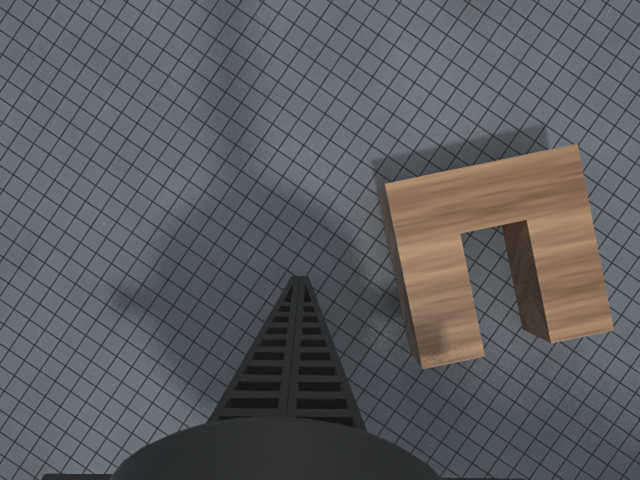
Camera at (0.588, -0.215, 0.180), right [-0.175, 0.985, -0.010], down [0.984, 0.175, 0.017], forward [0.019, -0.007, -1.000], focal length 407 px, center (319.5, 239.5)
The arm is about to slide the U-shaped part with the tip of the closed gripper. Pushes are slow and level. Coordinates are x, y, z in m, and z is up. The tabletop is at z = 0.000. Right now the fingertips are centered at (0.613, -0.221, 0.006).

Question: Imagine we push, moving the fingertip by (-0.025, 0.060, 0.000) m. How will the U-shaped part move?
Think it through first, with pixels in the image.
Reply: The push goes from (300, 286) to (450, 253).
In the image, it goes mostly right.
The center of mass is at (485, 246).
The push's line passes through the center of mass.
Pushing right, through the center of mass, slides it with almost no turn.
Answer: It slides along with almost no turn.

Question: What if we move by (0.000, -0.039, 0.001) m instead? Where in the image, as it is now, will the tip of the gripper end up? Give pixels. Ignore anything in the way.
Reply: (210, 270)

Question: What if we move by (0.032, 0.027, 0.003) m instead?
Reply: (349, 374)

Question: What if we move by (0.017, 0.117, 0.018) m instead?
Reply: (591, 390)
